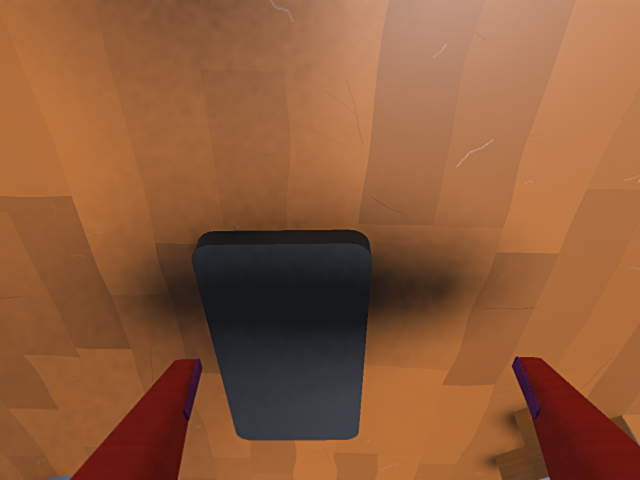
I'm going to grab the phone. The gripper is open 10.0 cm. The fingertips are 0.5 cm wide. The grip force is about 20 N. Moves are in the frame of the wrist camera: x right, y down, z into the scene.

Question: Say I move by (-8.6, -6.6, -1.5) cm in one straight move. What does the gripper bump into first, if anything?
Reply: Nothing

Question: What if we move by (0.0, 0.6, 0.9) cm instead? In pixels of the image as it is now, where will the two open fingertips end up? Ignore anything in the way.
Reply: (208, 374) and (502, 372)

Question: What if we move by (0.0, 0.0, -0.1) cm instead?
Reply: (200, 363) and (515, 362)
